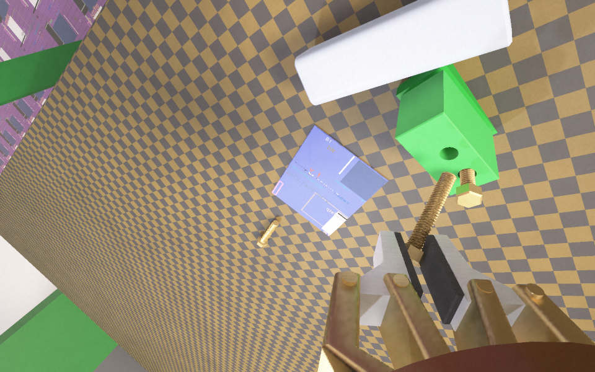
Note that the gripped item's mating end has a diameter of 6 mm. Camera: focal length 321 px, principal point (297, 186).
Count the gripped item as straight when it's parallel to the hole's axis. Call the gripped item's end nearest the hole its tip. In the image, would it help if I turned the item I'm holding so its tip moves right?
No
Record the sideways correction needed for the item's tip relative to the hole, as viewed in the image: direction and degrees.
Left, 22°
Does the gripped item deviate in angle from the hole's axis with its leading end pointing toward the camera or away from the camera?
Toward
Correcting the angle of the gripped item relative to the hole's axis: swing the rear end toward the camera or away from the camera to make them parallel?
Toward
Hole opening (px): (448, 153)
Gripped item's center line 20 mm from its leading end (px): (428, 217)
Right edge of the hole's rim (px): (458, 153)
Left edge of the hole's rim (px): (439, 154)
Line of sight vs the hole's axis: 42°
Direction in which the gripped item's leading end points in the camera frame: [0.52, -0.83, 0.23]
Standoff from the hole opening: 12.2 mm
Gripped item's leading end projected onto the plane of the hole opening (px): (448, 155)
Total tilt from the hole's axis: 27°
